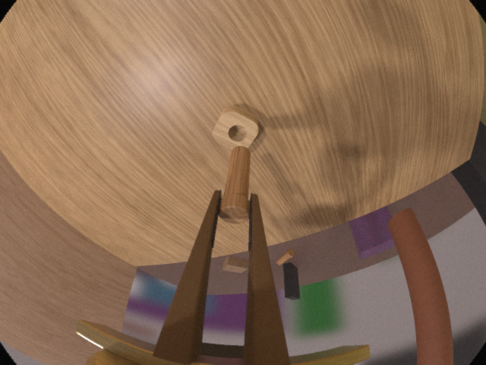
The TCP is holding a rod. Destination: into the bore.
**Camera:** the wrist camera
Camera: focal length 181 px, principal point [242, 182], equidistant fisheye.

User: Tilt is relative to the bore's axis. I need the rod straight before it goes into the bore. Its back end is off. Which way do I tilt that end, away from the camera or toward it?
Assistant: Toward the camera.

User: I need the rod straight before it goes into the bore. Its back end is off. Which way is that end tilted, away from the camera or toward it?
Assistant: Away from the camera.

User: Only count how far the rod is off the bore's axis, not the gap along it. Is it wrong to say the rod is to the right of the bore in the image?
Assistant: No
